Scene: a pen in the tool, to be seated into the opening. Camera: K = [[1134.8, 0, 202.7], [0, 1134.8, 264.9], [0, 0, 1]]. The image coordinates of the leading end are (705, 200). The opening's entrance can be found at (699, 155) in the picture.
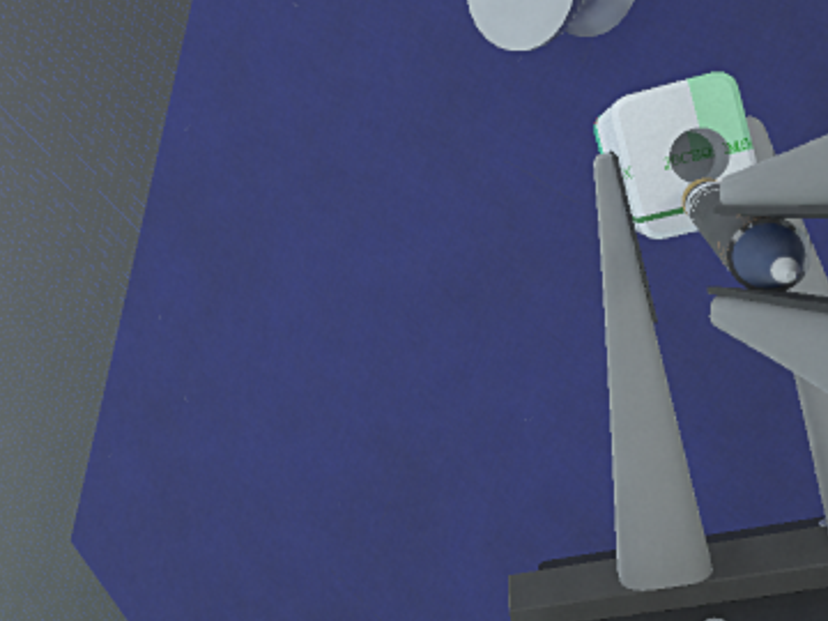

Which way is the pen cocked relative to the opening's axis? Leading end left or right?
Right
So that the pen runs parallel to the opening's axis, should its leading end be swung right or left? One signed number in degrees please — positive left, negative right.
4.1
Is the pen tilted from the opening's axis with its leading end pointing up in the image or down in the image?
Up
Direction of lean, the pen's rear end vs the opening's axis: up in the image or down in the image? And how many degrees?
Down, 2.5°
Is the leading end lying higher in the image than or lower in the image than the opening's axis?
Lower
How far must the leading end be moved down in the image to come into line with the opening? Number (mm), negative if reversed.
-9
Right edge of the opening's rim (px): (730, 155)
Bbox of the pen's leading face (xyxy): [686, 183, 723, 216]
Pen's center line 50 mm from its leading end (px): (726, 219)
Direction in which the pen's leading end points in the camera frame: [0.34, -0.12, 0.93]
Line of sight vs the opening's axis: 7.7°
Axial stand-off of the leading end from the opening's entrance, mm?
Can't tell exactly from nearly end-on: about 0 to 12 mm. A side view would settle it.
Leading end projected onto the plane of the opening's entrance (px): (700, 199)
